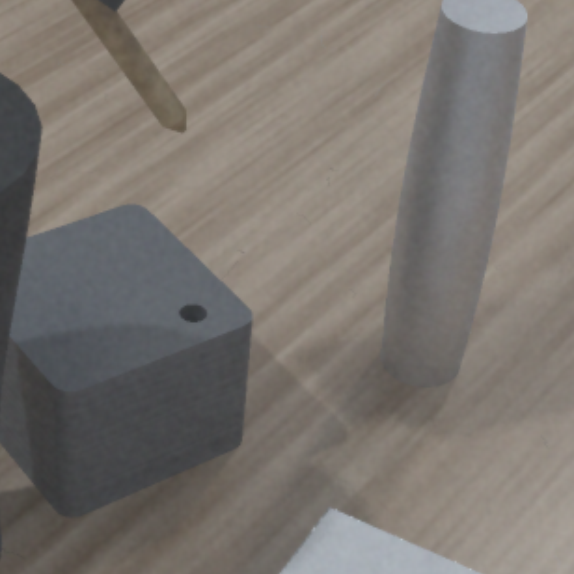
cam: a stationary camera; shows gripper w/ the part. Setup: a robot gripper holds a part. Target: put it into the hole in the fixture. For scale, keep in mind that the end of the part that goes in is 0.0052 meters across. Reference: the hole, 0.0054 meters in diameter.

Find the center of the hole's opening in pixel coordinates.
(193, 313)

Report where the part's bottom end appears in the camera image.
(183, 131)

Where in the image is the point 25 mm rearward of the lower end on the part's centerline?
(103, 18)

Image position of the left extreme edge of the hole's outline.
(179, 312)

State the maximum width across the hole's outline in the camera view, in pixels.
28 px

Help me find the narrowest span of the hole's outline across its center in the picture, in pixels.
18 px

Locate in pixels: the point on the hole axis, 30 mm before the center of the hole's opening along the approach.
(200, 184)

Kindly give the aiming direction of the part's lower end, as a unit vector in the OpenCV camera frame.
[0.48, 0.63, 0.61]

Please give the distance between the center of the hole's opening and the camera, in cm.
32.3 cm

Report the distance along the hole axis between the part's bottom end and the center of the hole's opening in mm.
40.8 mm

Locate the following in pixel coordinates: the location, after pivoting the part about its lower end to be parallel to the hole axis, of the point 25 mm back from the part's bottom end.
(189, 2)

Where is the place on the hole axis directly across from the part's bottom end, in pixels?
(202, 134)

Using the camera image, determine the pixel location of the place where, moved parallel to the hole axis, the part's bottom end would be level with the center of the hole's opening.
(175, 310)

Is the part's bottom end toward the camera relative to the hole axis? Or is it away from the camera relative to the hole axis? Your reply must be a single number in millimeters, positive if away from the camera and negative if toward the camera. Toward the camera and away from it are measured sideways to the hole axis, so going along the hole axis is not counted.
0.6

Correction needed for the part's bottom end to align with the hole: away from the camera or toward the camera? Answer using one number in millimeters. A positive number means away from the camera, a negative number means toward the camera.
-0.6

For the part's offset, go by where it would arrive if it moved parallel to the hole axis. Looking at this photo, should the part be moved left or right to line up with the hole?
It should be moved right.

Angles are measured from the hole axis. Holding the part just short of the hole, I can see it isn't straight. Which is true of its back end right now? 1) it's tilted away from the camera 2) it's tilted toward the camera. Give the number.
1

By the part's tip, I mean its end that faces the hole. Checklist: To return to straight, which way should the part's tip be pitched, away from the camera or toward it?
The tip should be pitched 2° away from the camera.
